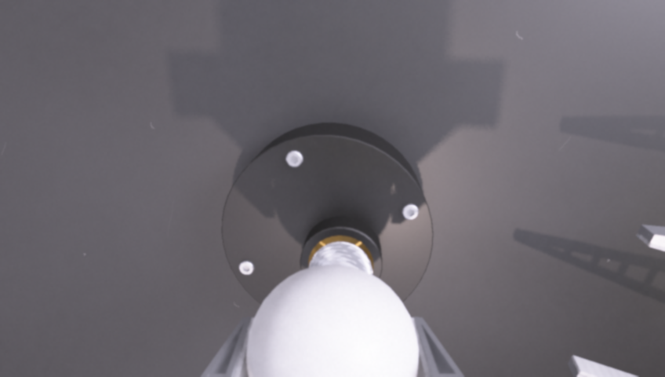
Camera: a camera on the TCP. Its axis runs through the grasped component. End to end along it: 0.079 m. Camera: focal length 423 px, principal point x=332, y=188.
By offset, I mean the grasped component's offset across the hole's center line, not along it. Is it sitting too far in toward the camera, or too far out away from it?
Too far out away from it
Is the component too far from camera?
Yes
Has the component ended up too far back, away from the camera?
Yes
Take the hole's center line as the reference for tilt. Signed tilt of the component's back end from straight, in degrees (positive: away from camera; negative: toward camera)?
-6°
